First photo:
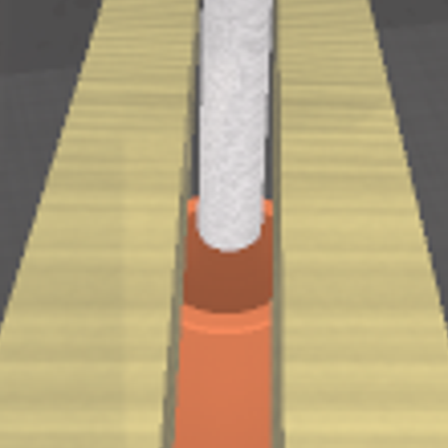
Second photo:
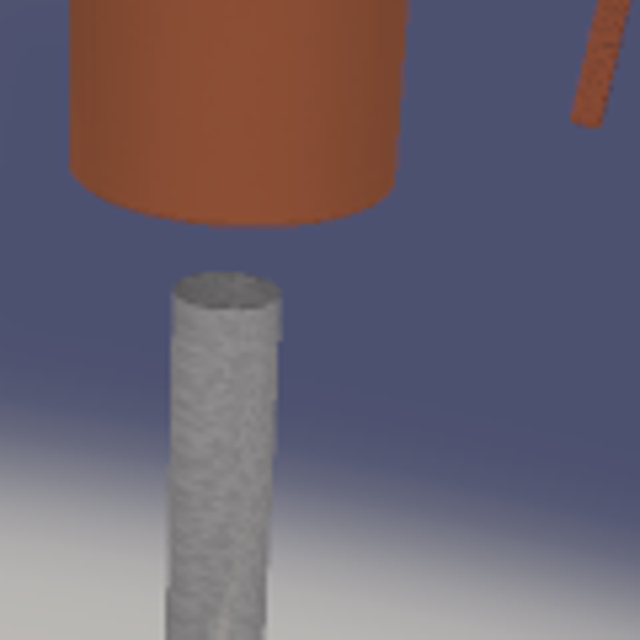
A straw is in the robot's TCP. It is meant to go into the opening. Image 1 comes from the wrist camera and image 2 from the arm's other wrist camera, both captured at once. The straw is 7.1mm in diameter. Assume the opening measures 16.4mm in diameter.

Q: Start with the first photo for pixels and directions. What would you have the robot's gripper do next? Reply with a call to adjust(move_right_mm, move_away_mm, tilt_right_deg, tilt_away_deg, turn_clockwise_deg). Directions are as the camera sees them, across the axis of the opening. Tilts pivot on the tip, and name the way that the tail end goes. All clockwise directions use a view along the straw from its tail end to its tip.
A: adjust(-0.2, 2.2, 0, 0, 0)
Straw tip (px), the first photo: (229, 226)
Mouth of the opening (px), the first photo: (227, 257)
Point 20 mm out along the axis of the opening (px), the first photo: (231, 126)
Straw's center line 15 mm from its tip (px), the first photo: (233, 125)
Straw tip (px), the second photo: (227, 290)
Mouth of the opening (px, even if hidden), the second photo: (233, 174)
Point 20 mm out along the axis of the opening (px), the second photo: (223, 450)
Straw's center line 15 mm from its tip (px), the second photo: (220, 494)
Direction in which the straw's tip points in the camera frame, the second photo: [0.07, -0.88, -0.47]
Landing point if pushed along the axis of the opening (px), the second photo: (230, 185)
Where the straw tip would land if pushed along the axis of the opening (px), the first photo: (228, 272)
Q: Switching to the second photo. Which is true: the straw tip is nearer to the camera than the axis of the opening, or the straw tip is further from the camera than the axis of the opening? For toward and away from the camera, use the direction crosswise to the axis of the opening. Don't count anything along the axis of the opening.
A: Nearer
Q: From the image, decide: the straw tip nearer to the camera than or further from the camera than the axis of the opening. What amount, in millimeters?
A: Nearer, 2.2 mm
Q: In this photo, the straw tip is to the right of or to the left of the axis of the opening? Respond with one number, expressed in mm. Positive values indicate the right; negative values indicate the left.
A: -0.2
